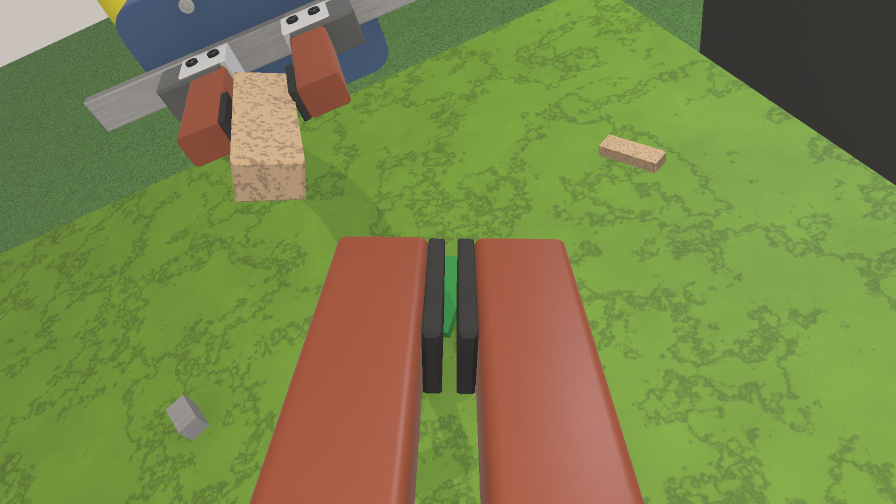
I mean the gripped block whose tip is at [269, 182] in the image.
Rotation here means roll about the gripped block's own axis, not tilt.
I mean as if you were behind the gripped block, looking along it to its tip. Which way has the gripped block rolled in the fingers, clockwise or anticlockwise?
anticlockwise
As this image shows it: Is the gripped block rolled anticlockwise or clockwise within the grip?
clockwise
